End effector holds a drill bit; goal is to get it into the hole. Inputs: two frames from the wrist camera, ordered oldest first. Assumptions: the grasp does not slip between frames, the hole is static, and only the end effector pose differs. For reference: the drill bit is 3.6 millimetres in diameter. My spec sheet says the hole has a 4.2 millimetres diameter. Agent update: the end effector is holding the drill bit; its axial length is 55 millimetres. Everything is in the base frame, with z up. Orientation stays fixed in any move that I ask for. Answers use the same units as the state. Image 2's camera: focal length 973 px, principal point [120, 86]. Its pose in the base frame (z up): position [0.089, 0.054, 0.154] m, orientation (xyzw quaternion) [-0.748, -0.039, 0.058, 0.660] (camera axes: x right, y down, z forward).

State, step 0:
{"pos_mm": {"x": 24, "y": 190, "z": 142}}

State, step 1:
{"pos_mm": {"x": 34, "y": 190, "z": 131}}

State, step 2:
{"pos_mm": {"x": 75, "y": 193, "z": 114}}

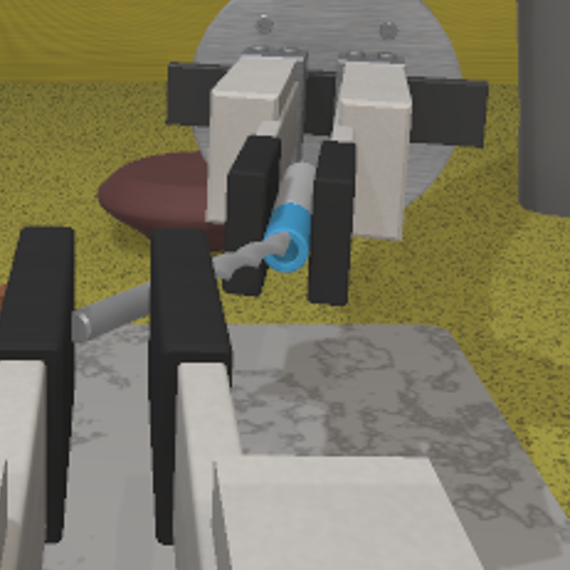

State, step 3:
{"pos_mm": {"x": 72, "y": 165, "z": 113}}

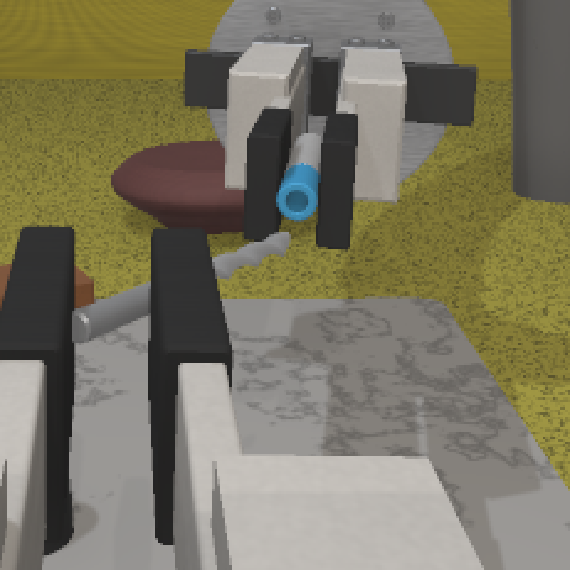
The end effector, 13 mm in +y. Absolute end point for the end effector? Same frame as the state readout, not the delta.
{"x": 72, "y": 178, "z": 113}
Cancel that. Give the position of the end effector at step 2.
{"x": 75, "y": 193, "z": 114}
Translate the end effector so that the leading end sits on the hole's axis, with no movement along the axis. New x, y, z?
{"x": 72, "y": 165, "z": 111}
